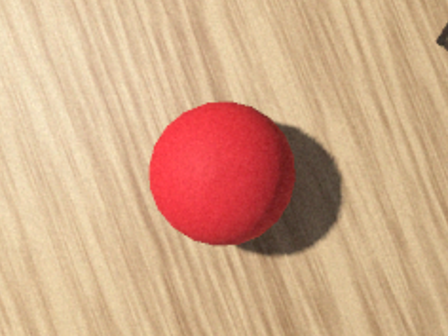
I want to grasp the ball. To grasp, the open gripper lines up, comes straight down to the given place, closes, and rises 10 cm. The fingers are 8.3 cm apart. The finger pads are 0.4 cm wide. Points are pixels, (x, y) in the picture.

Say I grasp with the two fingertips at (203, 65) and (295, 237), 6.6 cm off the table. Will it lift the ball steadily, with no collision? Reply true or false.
false
